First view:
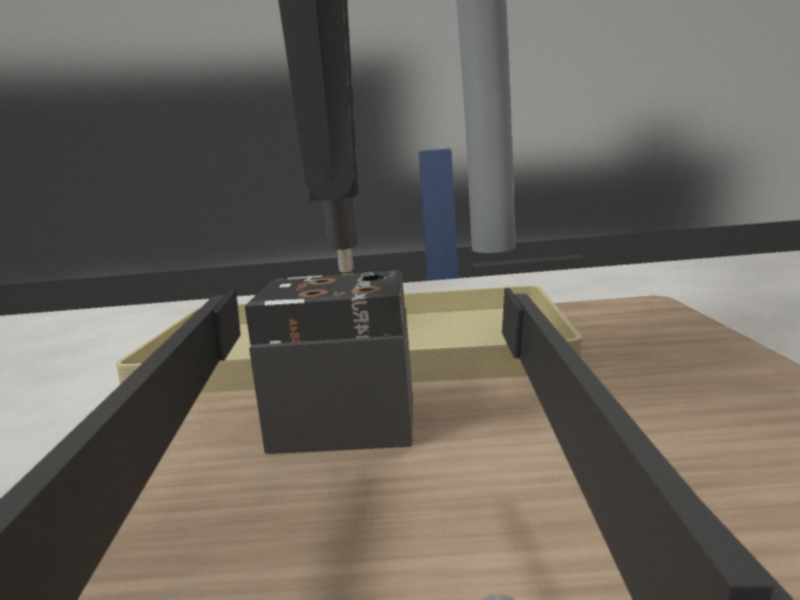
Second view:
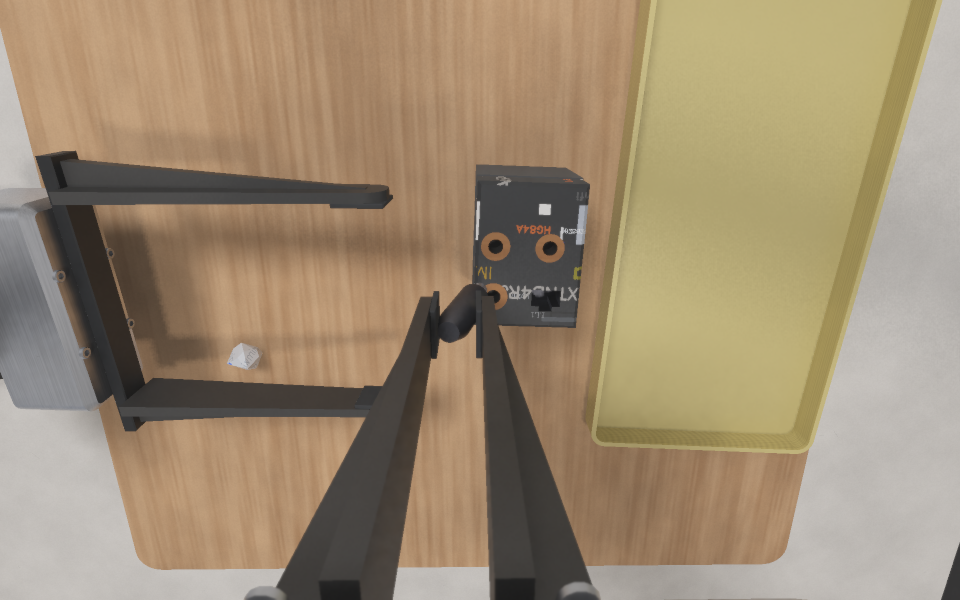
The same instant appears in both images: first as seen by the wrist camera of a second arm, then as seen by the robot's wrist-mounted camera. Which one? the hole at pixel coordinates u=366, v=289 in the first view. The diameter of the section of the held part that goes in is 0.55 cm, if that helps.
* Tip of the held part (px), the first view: (346, 270)
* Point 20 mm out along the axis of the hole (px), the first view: (361, 239)
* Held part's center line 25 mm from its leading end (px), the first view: (339, 208)
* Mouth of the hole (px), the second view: (493, 296)
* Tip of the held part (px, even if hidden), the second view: (480, 288)
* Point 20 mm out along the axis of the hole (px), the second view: (495, 313)
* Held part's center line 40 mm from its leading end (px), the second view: (452, 326)
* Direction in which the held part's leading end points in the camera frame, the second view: [0.23, -0.33, 0.92]
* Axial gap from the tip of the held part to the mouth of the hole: 9 mm
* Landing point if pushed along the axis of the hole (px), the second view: (480, 281)
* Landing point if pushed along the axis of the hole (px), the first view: (348, 294)
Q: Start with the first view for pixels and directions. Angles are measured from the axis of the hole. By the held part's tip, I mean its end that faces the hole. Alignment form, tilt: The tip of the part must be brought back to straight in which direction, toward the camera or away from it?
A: The tip must be brought back 14° toward the camera.
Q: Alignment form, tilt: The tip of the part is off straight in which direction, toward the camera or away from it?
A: The tip is off straight by 14° away from the camera.
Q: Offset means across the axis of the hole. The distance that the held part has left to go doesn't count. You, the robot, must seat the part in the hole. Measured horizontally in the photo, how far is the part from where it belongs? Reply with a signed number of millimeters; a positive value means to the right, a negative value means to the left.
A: -7 mm
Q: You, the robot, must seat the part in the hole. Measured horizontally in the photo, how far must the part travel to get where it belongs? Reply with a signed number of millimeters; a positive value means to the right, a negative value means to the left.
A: +7 mm
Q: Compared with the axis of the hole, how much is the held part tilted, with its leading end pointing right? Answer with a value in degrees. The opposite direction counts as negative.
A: +1
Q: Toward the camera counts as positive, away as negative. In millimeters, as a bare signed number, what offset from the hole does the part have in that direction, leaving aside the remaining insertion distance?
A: 5
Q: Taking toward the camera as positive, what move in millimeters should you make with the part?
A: -5 mm
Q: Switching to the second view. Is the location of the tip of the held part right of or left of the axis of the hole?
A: Left
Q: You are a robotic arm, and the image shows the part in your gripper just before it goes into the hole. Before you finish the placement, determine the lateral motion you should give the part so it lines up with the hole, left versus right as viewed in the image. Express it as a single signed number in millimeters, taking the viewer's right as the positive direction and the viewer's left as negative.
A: +5 mm
